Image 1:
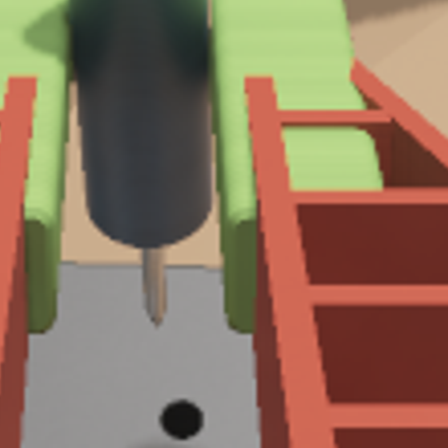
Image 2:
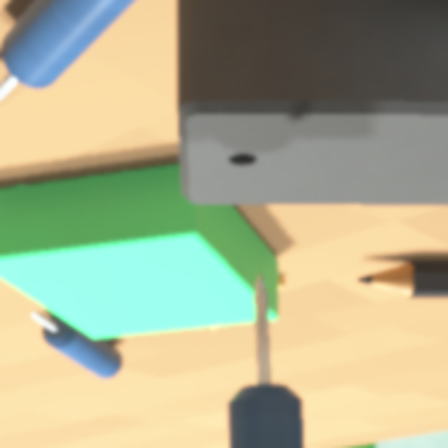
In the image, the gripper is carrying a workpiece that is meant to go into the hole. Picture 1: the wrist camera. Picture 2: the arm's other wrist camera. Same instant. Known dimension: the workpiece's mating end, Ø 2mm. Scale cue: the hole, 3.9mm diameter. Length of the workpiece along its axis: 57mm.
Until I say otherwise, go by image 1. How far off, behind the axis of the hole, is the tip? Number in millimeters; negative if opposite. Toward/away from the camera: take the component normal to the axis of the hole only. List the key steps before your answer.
Image 1: tip at (157, 327), hole at (181, 419)
Image 2: tip at (259, 273), hole at (243, 159)
Let g be the gap along the axis, d the offset away from image 1's camera, and s the offset to the right in image 1
s ≈ -2.1 mm
In image 1 it looks 8.1 mm out along the axis: 0.47 g + 0.88 d + 0.01 s = 8.1
In image 2 it looks 15.4 mm out along the axis: 0.92 g + 0.4 d + 0.01 s = 15.4
Solving: g = 16.6 mm, d = 0.4 mm
So: 0.4
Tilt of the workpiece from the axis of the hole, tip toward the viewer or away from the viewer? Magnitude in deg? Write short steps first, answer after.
Tip at (157, 327)
30 mm back along its center line: (143, 101)
If it were straight, that would be at (152, 131)
The difference has a component of 30.5 px away from the viewer
At about 10.33 px/mm, that's 30.5 / 10.33 = 3.0 mm
Its back end leans asin(3.0 / 30) = 6° that way, so its tip points toward the viewer
So: toward, 6°
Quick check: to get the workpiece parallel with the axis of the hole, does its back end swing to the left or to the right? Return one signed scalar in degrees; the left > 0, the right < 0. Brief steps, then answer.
Tip at (157, 327)
30 mm back along its center line: (143, 101)
If it were straight, that would be at (152, 131)
The difference has a component of 8.7 px to the left
At about 12.71 px/mm, that's 8.7 / 12.71 = 0.7 mm
Its back end leans asin(0.7 / 30) = 1° that way, so its tip points to the right
So: -1
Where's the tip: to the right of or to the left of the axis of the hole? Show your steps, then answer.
Tip at (157, 327), hole at (181, 419)
Gap along the axis ≈ 16.7 mm
Pushed straight in, it lands at (159, 417)
Its miss has a component of 22.2 px to the left
Scale that way ≈ 10.62 px/mm
Offset = 22.2 / 10.62 = 2.1 mm
So: left
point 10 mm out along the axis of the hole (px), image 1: (181, 367)
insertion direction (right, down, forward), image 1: [0.02, 0.60, 0.80]
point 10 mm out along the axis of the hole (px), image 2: (244, 227)
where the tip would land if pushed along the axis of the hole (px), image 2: (257, 160)
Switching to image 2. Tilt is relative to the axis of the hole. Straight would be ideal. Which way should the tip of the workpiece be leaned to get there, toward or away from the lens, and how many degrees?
Away from the lens, 6°
